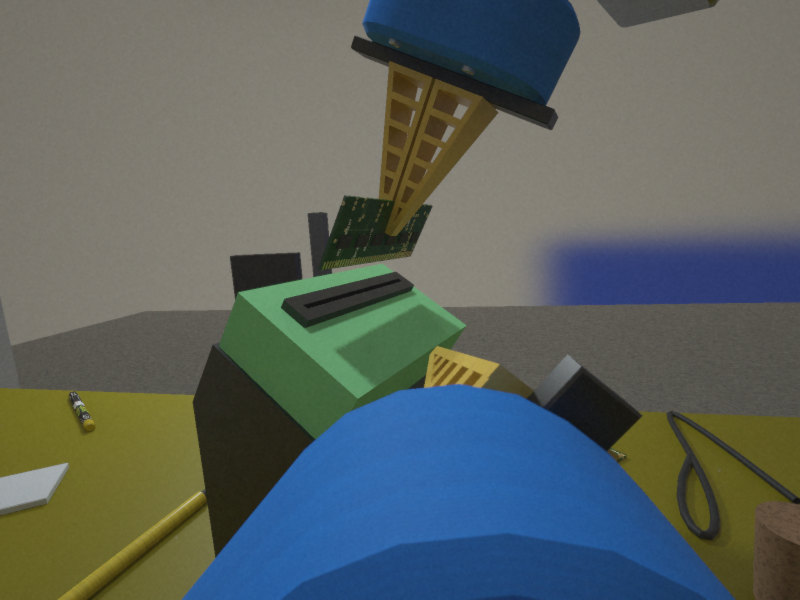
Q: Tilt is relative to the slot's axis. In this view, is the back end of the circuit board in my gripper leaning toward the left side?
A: Yes
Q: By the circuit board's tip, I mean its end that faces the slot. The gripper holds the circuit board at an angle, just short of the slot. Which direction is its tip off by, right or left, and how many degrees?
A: Right, 4 degrees
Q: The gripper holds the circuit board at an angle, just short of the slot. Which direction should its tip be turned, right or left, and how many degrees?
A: Left, 4 degrees
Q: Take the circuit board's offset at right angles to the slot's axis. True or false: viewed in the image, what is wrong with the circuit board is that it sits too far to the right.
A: False
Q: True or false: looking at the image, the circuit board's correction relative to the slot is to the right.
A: True
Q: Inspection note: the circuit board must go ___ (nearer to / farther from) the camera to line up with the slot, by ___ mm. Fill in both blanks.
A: Farther from, 3.7 mm
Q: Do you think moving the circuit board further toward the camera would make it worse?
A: Yes
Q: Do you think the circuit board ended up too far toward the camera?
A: Yes
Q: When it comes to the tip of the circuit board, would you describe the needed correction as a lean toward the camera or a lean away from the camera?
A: Away
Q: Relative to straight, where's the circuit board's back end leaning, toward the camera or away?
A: It's leaning away from the camera.
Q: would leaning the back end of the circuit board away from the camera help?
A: no
